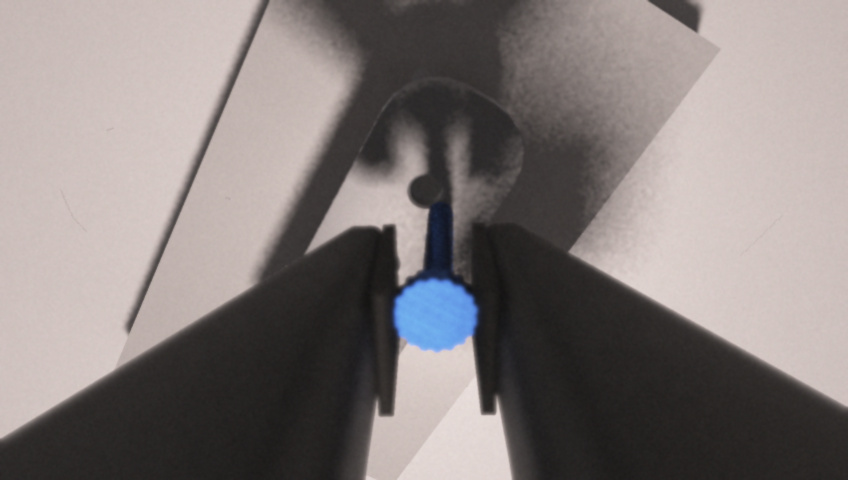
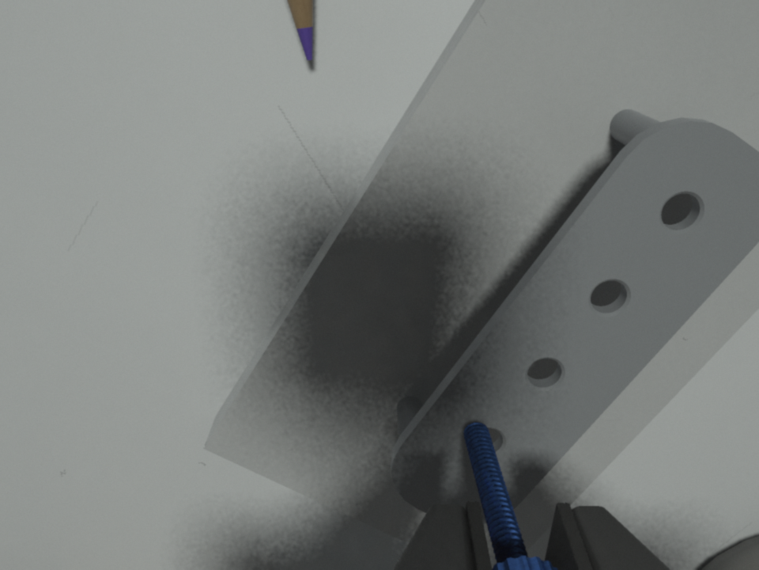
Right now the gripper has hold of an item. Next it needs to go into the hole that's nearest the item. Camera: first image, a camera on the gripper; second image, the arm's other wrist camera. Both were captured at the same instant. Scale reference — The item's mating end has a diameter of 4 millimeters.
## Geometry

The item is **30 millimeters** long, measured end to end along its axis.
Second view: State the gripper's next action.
Tilt the item's back end 2° towards the camera, pivoting on its tip. Shift the item 1.3 mm right and 3.6 mm away from the camera. Then push it straight in.
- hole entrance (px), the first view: (426, 191)
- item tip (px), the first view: (441, 212)
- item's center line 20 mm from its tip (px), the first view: (437, 273)
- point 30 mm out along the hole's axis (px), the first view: (425, 293)
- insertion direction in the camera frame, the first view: [0.01, -0.45, 0.90]
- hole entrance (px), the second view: (487, 443)
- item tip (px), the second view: (475, 431)
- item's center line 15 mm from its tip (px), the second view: (496, 504)
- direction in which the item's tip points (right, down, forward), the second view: [-0.05, -0.44, 0.90]
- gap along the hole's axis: 1.2 mm
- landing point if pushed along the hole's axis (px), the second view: (474, 426)
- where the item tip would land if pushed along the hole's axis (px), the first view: (440, 209)
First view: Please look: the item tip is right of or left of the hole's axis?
right
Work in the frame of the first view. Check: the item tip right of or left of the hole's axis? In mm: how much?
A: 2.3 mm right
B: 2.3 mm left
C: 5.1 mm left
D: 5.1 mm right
A
